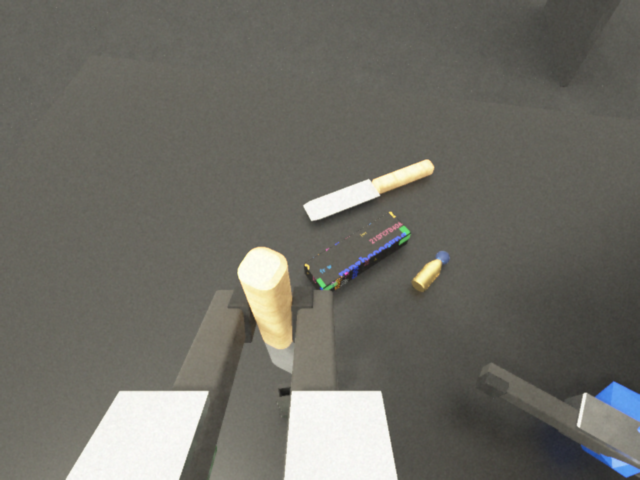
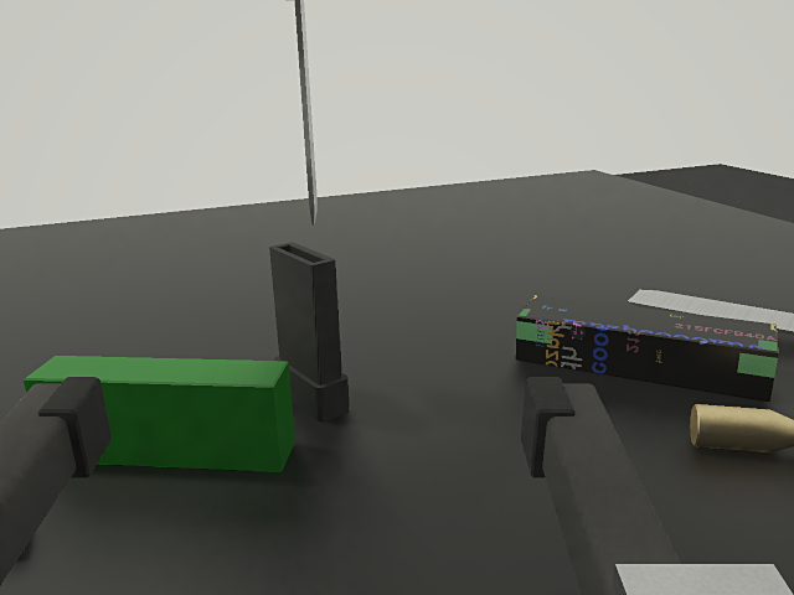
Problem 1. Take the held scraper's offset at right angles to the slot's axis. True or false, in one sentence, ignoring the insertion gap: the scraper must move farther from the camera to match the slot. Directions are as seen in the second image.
False, it must not move farther from the camera.
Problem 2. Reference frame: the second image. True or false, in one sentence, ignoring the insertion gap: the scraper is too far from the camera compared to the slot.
True, it is too far from the camera.
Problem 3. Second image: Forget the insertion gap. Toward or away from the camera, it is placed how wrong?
Too far away from the camera
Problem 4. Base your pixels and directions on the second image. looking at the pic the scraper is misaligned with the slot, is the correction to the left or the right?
to the left
